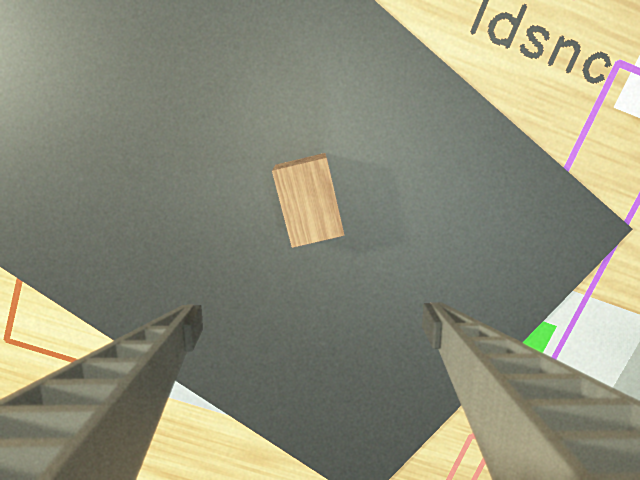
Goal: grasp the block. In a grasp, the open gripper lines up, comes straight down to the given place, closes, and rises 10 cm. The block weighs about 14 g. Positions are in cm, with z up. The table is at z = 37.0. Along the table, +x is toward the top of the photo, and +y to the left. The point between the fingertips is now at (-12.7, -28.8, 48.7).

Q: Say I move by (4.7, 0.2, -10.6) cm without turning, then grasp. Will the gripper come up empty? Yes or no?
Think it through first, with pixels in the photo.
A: Open fingertips: (239, 133) and (376, 133)
Their height above the table: 1.1 cm
Way in: clear.
Between the pads: nothing. They close 0.6 cm to the side of it.
Answer: Yes
